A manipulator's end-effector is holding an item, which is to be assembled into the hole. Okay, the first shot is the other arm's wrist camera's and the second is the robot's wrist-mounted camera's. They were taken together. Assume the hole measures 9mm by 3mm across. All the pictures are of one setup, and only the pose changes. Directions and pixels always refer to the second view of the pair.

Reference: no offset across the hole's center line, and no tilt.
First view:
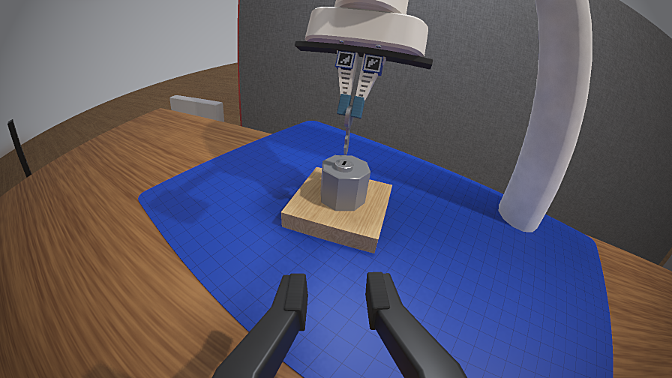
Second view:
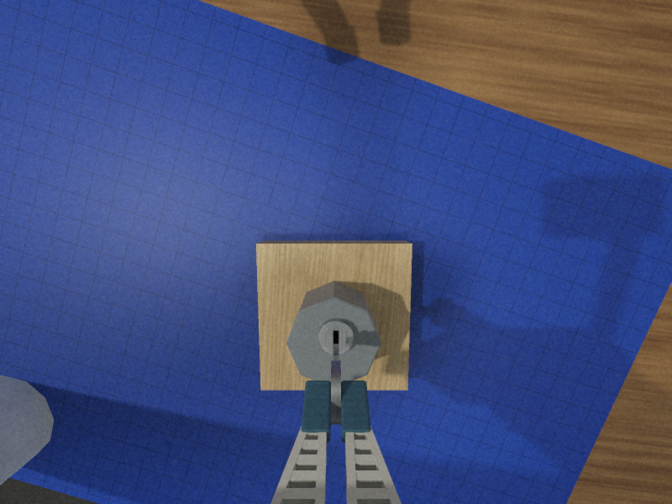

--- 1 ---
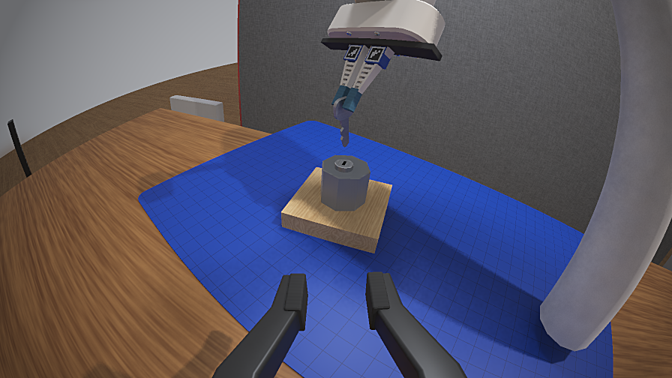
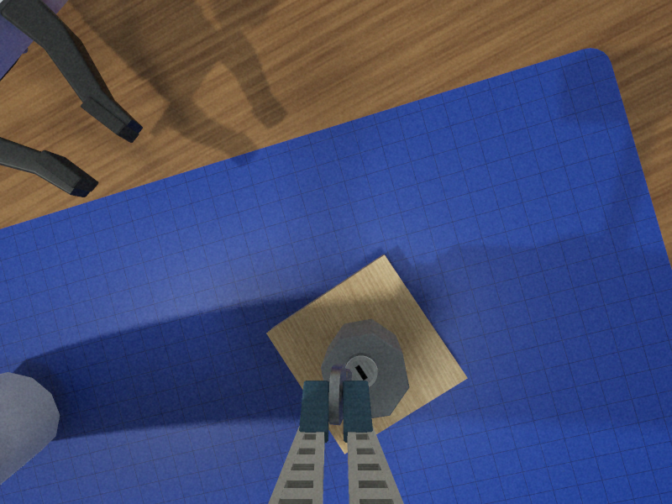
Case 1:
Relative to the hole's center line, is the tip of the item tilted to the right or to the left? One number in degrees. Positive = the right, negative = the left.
4

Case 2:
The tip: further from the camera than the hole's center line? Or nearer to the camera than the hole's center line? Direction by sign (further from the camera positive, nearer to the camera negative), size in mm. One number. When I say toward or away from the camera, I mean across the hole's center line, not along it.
-7

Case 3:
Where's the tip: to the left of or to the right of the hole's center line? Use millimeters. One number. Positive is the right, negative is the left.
-6
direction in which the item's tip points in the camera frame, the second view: [0.14, 0.20, 0.97]
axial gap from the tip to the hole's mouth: 24 mm
